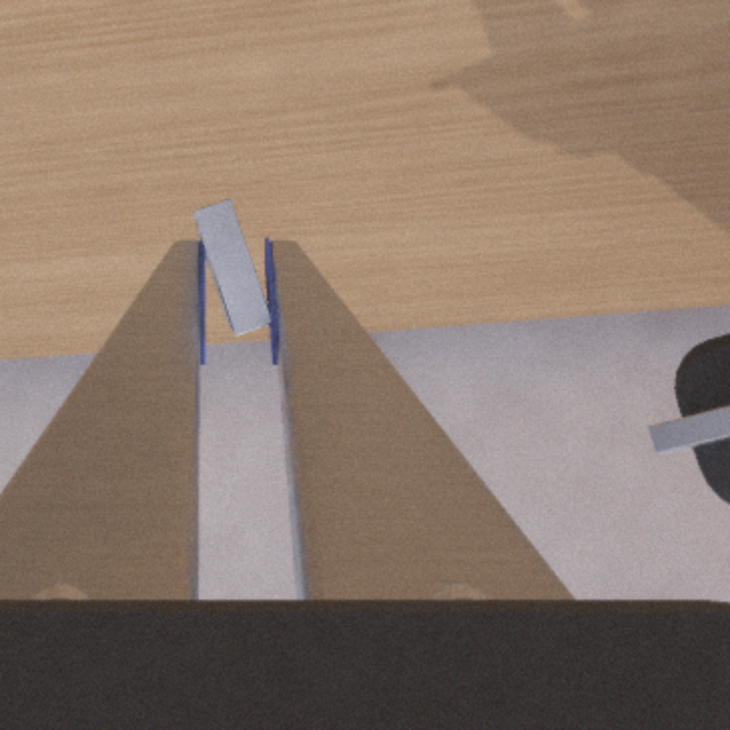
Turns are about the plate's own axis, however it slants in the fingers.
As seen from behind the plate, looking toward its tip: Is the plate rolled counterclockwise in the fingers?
yes
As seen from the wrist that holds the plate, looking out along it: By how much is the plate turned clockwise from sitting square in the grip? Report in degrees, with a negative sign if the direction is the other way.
-19
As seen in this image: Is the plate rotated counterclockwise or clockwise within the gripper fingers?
counterclockwise
